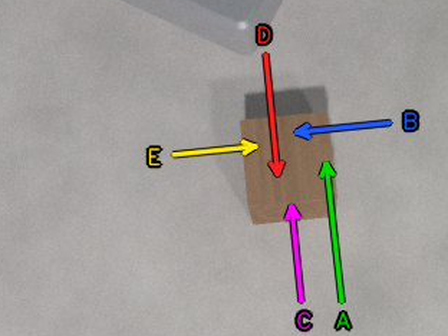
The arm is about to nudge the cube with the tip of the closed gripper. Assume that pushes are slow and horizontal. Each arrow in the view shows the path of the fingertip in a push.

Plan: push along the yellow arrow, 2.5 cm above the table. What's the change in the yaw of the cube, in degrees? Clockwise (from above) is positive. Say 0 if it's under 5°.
23

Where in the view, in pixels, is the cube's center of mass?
[289, 170]

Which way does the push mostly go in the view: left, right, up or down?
right

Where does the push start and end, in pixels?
From [173, 154] to [255, 146]
